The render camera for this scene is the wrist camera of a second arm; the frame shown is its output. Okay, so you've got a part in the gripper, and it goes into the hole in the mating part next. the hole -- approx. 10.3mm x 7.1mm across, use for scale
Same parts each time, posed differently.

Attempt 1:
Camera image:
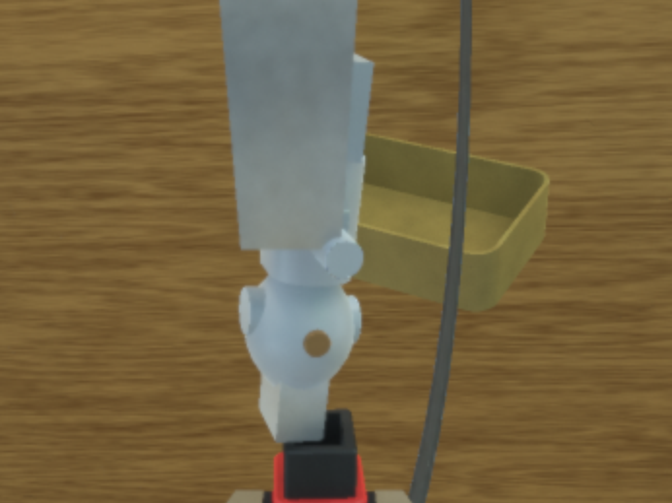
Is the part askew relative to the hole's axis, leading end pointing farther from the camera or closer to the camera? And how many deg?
farther, 2 deg
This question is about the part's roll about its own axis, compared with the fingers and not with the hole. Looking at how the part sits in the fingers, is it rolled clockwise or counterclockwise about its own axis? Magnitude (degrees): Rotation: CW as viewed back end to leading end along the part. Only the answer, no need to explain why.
counterclockwise, 14 deg
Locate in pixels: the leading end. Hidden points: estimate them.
(289, 425)
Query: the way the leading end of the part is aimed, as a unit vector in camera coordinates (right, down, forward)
[-0.10, 0.90, 0.43]

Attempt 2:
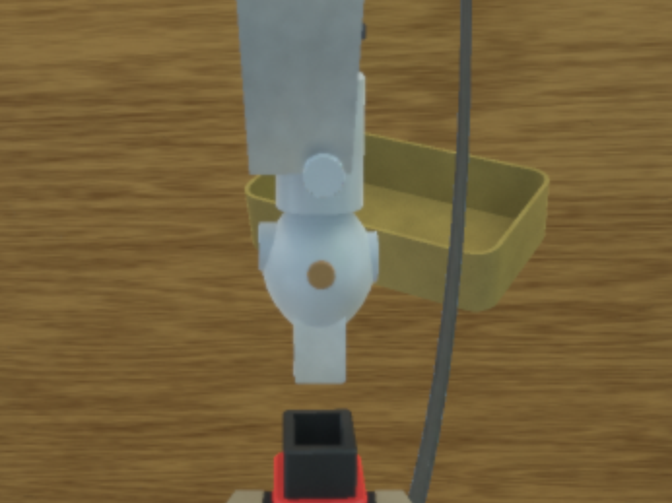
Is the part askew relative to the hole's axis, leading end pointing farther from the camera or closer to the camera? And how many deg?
0 deg
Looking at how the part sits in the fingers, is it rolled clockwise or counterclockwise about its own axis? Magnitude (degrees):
0 deg
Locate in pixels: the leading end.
(318, 369)
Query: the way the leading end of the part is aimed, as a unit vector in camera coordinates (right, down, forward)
[0.00, 0.91, 0.41]

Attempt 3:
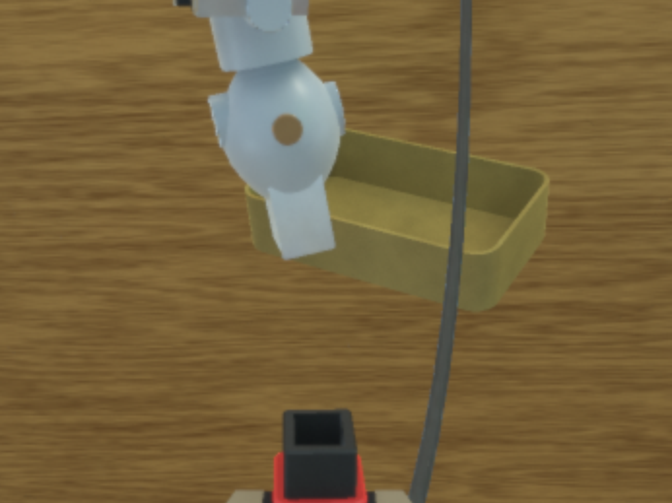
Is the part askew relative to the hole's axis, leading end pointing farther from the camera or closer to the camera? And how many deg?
farther, 1 deg
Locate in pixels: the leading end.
(304, 244)
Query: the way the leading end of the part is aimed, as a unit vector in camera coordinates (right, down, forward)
[0.19, 0.89, 0.41]

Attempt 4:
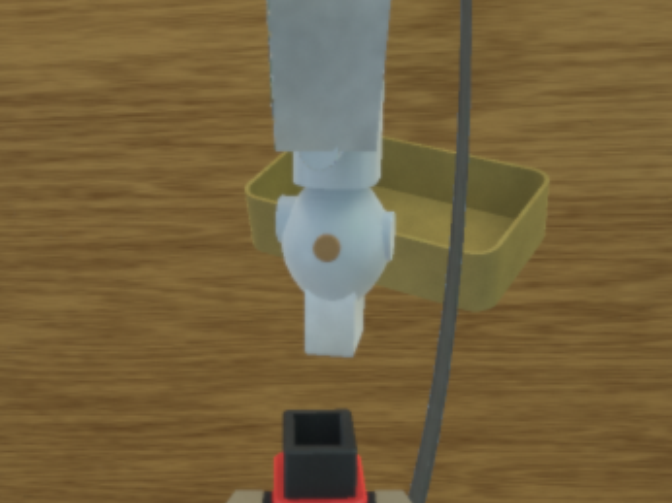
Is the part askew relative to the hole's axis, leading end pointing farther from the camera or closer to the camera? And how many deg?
0 deg
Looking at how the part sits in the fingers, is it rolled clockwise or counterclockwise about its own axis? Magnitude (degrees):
clockwise, 13 deg
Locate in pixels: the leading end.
(334, 343)
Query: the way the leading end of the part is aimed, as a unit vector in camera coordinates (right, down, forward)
[-0.01, 0.92, 0.40]

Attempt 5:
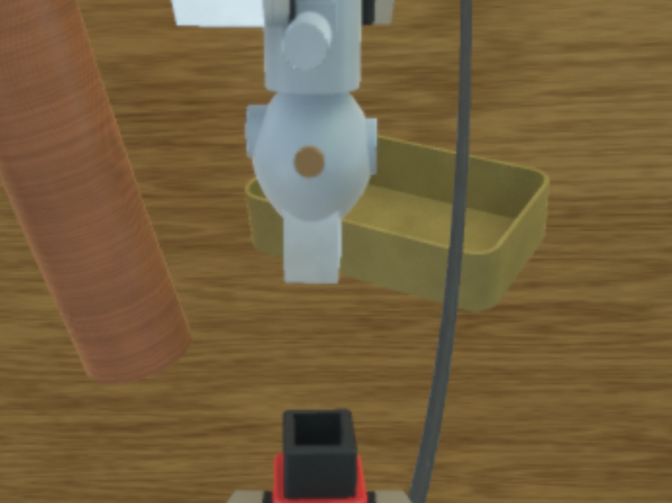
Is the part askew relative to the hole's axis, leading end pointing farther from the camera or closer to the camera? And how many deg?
farther, 4 deg
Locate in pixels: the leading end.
(313, 269)
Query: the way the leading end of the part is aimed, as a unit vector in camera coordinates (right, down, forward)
[0.00, 0.88, 0.47]
